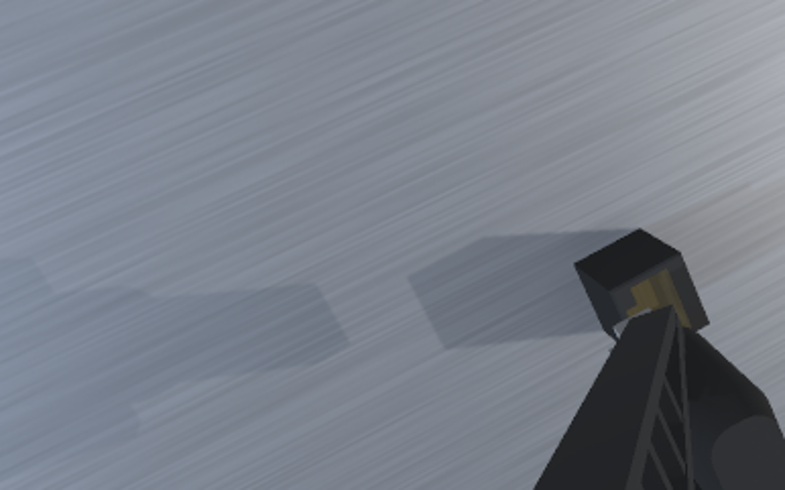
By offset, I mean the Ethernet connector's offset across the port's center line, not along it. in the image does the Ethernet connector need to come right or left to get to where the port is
right
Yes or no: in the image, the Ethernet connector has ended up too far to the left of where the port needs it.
Yes
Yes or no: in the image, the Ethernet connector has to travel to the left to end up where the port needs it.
No
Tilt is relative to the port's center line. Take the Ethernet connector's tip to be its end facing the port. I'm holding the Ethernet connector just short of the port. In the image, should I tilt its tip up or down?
Down
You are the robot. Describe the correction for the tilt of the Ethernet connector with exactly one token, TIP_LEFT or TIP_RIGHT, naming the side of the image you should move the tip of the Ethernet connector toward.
TIP_LEFT
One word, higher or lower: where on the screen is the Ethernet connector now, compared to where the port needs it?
lower
